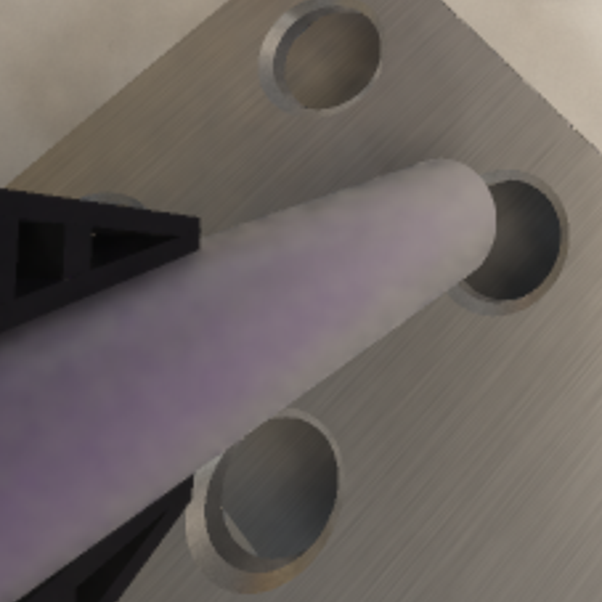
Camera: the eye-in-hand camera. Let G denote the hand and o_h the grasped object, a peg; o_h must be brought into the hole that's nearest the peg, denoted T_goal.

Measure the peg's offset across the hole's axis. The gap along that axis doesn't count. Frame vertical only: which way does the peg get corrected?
Toward the bottom
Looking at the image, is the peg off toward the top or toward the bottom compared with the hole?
It's off toward the top of the image.
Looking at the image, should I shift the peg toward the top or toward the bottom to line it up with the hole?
Shift it toward the bottom of the image.
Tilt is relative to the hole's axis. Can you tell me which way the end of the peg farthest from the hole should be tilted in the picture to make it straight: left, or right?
Right
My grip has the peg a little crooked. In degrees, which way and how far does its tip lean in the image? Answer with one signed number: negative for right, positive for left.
-12.6°
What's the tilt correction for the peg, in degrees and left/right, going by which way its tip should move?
12.6° left
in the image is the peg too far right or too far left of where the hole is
too far left
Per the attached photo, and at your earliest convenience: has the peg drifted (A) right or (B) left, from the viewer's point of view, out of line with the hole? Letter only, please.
B
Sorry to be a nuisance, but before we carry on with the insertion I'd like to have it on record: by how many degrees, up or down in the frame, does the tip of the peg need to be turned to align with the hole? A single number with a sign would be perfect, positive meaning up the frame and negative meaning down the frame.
-14.3°
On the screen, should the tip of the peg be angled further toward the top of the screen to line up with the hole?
No
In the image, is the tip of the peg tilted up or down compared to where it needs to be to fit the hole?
up
